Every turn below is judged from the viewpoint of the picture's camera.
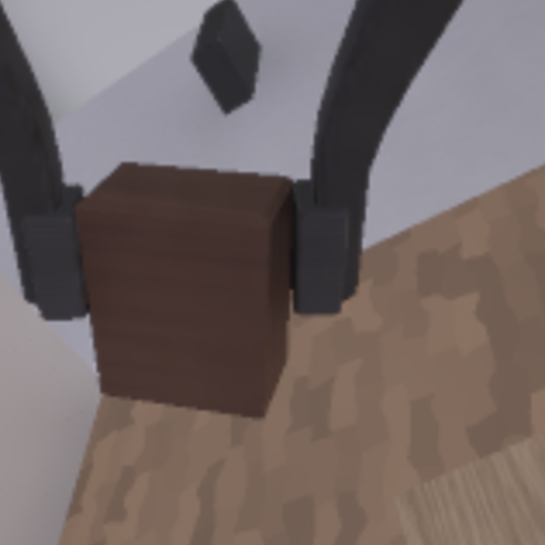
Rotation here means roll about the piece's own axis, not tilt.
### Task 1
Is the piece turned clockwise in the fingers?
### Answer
yes
